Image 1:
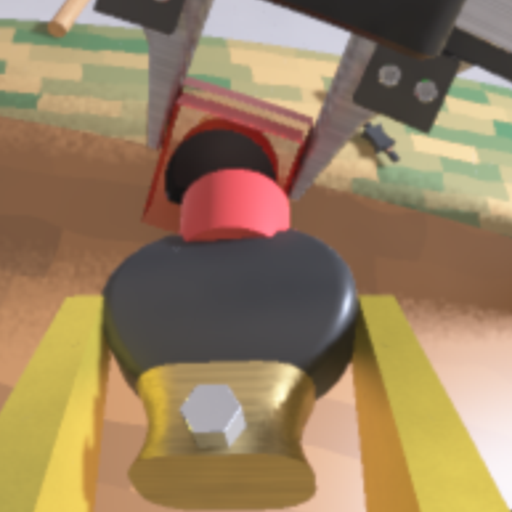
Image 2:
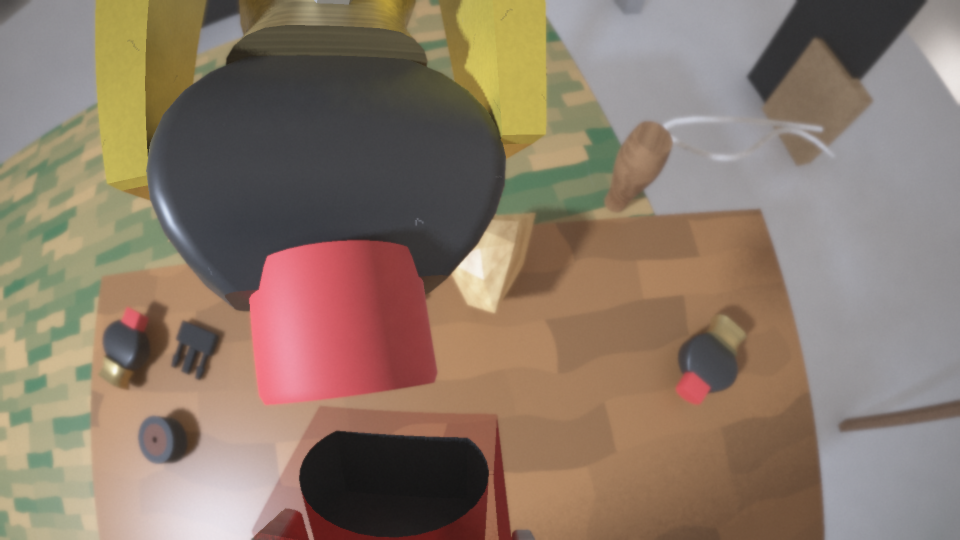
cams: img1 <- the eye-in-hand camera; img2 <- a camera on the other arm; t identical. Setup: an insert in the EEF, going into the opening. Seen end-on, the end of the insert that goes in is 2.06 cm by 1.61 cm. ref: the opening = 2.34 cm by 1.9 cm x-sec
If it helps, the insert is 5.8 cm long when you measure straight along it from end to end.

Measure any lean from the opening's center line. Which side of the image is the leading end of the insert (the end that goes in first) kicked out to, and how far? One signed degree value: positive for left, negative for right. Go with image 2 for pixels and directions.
-4°
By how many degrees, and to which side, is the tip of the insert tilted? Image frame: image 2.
4° to the right
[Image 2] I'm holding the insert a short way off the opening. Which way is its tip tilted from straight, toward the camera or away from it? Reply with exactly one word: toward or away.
toward
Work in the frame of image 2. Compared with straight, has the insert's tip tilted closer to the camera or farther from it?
Closer to the camera.
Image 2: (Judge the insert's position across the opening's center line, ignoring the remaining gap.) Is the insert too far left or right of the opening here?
left
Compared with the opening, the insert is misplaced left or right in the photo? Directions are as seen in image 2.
Left
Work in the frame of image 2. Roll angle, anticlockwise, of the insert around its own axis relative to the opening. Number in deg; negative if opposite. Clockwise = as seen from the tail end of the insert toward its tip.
23
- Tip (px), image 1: (235,205)
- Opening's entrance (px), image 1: (219,183)
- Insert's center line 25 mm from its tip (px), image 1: (230,310)
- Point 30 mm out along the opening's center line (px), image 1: (200,234)
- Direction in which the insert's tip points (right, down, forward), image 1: [0.03, -0.85, 0.52]
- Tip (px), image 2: (350,394)
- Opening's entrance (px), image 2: (393,468)
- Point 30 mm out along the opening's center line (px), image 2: (381,219)
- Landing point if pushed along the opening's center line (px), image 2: (358,466)
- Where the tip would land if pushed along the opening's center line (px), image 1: (240,189)
